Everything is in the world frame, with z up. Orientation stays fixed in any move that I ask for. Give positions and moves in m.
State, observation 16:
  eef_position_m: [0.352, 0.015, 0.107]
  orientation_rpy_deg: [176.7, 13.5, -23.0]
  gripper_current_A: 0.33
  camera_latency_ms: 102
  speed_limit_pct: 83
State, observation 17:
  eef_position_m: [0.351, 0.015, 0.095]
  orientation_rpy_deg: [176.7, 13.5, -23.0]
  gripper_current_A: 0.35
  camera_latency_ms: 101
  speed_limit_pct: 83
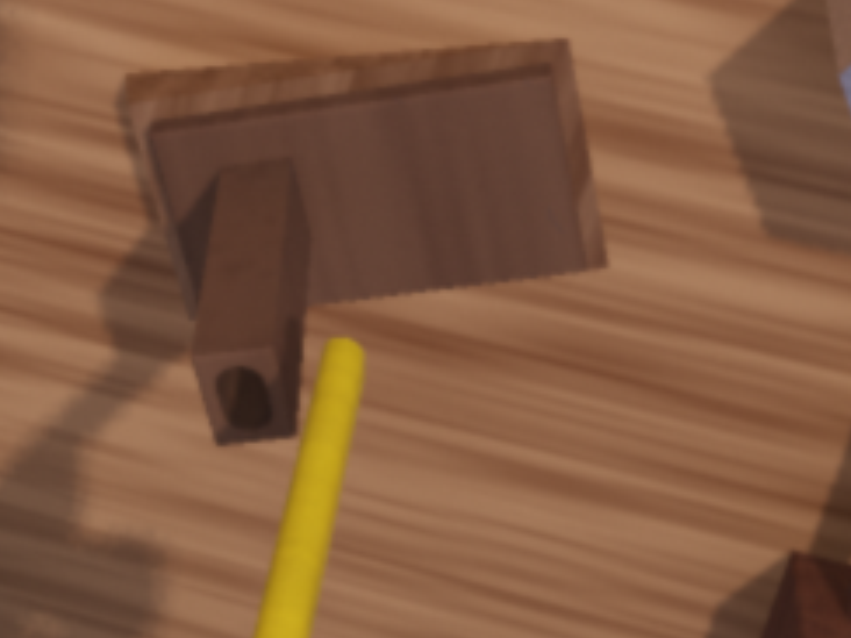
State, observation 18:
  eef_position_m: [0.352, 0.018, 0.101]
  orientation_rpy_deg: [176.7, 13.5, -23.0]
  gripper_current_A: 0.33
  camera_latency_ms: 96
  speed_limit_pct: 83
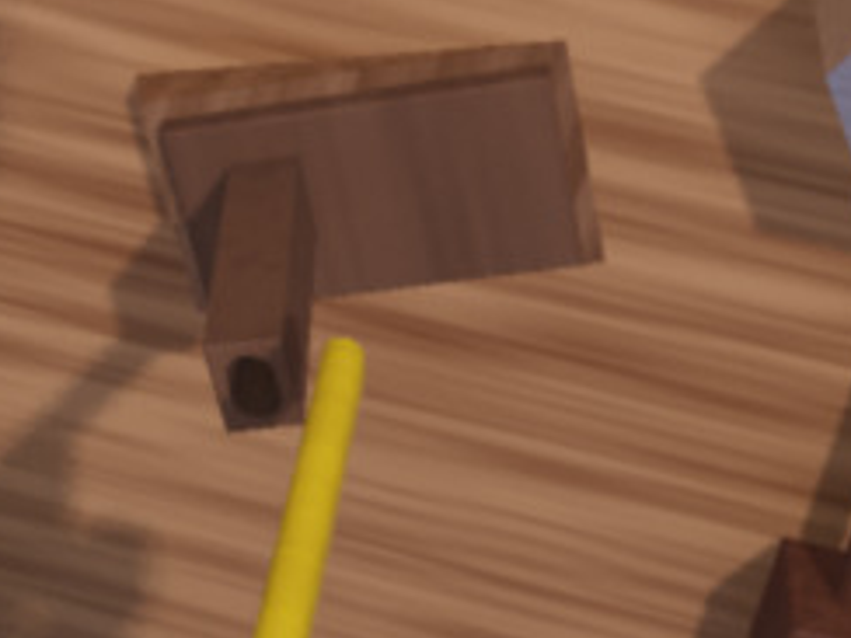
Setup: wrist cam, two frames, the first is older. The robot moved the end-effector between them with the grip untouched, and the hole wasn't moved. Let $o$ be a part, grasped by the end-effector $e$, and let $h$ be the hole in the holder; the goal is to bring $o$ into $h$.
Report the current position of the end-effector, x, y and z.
[0.352, 0.018, 0.101]
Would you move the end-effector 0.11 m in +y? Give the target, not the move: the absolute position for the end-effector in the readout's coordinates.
[0.352, 0.128, 0.101]
